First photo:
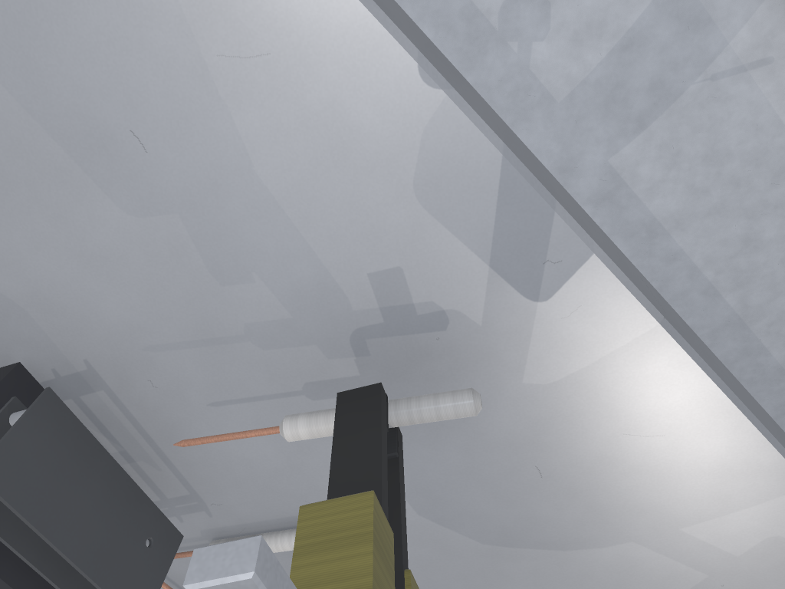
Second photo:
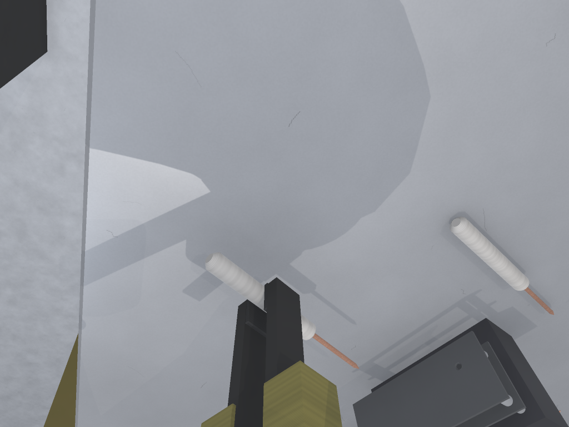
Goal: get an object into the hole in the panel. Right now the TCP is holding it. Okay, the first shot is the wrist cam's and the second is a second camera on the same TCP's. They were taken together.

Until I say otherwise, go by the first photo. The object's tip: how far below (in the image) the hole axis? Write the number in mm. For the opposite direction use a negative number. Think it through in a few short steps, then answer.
Tip at [173, 444], hole at [149, 542]
Gap along the axis ≈ 30.3 mm
Pushed straight in, it lands at [99, 461]
Its miss has a component of 90.0 px up in the image
Scale that way ≈ 3.0 px/mm
Offset = 90.0 / 3.0 = 30.0 mm
Answer: -30.0

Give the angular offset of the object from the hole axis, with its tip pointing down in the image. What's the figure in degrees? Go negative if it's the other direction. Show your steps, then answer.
Tip at [173, 444]
50 mm back along its center line: [319, 423]
If it were straight, that would be at [310, 413]
The difference has a component of 10.1 px down in the image
At about 3.33 px/mm, that's 10.1 / 3.33 = 3.0 mm
Its tail end leans asin(3.0 / 50) = 3° that way, so its tip points up in the image
Answer: -3

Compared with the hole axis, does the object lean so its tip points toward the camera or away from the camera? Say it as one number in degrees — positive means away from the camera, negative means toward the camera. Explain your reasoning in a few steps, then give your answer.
Tip at [173, 444]
50 mm back along its center line: [319, 423]
If it were straight, that would be at [310, 413]
The difference has a component of 8.9 px away from the camera
At about 1.47 px/mm, that's 8.9 / 1.47 = 6.1 mm
Its tail end leans asin(6.1 / 50) = 7° that way, so its tip points toward the camera
Answer: -7

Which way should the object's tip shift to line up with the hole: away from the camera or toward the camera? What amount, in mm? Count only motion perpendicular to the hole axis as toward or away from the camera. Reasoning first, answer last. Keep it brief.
The first photo: tip at [173, 444], hole at [149, 542]
The second photo: tip at [358, 368], hole at [458, 366]
Let g be the gap along the axis, d the offset away from the first photo's camera, and s the offset downward in the first photo
s ≈ -30.0 mm
In the first photo it looks 7.6 mm out along the axis: 0.75 g + 0.66 d + 0.06 s = 7.6
In the second photo it looks 25.9 mm across the axis (down is positive): -0.98 d - 0.2 s = 25.9
Solving: g = 30.4 mm, d = -20.3 mm
Answer: Away, 20.3 mm
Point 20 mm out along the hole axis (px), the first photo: [196, 534]
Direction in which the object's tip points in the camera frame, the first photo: [-0.97, 0.17, 0.17]
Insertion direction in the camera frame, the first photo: [-0.93, 0.26, 0.27]
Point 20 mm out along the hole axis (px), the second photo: [434, 351]
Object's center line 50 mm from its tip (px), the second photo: [293, 320]
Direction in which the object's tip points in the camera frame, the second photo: [0.65, 0.59, 0.47]
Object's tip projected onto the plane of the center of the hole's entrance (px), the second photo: [396, 387]
